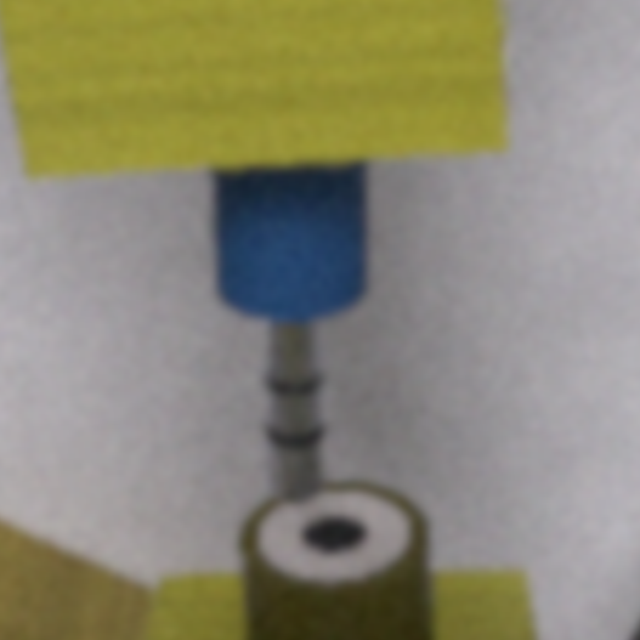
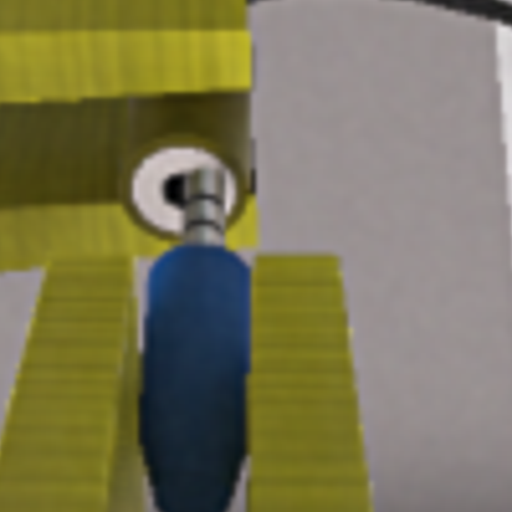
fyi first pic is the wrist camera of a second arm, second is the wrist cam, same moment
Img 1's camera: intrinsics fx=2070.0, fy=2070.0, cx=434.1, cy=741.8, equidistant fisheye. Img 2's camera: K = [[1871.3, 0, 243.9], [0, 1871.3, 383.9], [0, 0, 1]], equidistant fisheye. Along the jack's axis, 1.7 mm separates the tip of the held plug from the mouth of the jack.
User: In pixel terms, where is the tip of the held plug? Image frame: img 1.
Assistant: (296, 492)
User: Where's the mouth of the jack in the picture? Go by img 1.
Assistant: (334, 534)
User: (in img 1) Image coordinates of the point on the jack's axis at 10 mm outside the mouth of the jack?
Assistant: (326, 391)
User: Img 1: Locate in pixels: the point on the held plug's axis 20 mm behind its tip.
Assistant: (290, 188)
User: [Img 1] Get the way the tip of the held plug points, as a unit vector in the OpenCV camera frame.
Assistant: [-0.02, 0.75, 0.66]
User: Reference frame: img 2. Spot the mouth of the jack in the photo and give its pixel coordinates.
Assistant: (183, 190)
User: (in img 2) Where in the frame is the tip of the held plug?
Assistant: (204, 180)
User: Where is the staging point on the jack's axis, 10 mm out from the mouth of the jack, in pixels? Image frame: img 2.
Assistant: (178, 259)
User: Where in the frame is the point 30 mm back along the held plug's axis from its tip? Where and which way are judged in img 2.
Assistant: (195, 424)
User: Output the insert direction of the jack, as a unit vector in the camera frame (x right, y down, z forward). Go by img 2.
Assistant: [0.02, -0.65, 0.76]
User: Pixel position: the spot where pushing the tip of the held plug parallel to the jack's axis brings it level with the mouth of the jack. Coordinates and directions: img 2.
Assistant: (205, 168)
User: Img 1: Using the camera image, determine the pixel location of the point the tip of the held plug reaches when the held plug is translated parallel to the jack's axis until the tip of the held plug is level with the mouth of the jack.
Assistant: (298, 515)
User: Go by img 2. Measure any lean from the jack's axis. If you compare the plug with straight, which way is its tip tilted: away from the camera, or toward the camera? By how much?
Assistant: Toward the camera, 2 degrees
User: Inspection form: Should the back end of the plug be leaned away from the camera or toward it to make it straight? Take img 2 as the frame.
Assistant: The back end should be leaned 2° toward the camera.
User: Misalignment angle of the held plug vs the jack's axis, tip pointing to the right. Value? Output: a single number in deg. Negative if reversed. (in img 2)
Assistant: -1
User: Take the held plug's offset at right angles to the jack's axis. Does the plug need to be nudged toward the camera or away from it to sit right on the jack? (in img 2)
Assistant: Away from it
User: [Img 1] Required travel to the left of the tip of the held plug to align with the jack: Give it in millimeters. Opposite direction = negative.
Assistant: -2
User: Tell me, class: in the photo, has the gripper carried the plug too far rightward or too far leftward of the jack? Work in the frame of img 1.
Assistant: It has carried it too far leftward.
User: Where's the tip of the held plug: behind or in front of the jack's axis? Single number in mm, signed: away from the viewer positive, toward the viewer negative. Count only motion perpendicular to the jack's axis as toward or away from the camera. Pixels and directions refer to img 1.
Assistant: 2
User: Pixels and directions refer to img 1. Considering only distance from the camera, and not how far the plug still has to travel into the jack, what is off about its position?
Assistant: It is too far from the camera
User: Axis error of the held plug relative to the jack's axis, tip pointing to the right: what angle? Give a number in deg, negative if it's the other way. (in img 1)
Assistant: -2
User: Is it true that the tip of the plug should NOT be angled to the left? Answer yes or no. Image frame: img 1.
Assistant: yes
